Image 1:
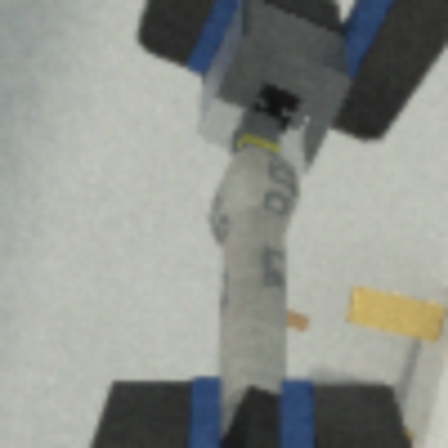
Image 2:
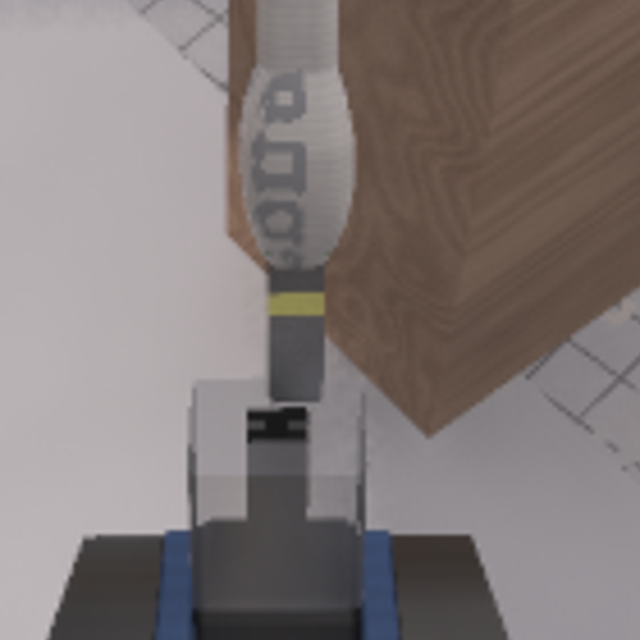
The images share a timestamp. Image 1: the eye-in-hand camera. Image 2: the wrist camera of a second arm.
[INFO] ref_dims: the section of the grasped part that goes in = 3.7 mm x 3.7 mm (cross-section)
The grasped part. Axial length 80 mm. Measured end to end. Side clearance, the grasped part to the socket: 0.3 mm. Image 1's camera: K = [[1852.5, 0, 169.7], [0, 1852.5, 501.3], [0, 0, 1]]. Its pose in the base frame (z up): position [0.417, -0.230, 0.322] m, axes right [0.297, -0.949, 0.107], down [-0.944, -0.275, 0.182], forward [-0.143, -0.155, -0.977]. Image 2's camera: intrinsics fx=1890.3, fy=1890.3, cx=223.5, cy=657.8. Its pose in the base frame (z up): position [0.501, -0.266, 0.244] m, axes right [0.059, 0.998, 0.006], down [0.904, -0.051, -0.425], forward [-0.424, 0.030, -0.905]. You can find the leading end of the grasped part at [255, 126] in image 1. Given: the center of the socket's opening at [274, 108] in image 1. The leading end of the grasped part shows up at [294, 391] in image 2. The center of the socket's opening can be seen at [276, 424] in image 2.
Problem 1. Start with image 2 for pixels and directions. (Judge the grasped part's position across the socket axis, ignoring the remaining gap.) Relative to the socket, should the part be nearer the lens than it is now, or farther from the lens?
Nearer
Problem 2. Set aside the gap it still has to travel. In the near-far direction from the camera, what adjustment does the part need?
Move it nearer the camera.
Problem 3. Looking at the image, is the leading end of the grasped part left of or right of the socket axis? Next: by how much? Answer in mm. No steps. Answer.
right, 1 mm
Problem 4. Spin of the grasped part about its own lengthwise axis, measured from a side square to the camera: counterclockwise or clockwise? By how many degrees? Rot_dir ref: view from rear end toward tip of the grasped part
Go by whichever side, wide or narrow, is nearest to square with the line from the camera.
Can't tell exactly from this view: probably between 9 deg clockwise and 27 deg counterclockwise. A closer look or another angle would help.
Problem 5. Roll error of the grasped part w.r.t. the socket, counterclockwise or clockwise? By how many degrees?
Hard to tell from this view: somewhere between 23 deg clockwise and 6 deg counterclockwise. I'd look again from closer, or from another side.
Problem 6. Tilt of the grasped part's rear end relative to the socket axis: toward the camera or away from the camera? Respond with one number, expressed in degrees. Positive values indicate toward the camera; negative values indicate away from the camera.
-2
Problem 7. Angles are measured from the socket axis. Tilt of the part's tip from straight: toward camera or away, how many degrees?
Toward, 2°
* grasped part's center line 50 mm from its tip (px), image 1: [251, 393]
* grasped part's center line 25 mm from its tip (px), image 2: [297, 34]
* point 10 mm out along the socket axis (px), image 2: [276, 296]
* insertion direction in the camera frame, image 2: [0.02, 0.76, 0.65]
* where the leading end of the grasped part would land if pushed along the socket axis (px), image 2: [294, 408]
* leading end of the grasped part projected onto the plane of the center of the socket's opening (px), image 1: [255, 121]
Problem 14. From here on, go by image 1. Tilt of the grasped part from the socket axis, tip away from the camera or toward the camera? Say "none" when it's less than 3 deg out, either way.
none
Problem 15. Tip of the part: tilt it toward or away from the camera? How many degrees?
Away, 2°
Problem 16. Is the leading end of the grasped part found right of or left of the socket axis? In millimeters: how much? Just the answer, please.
left, 2 mm
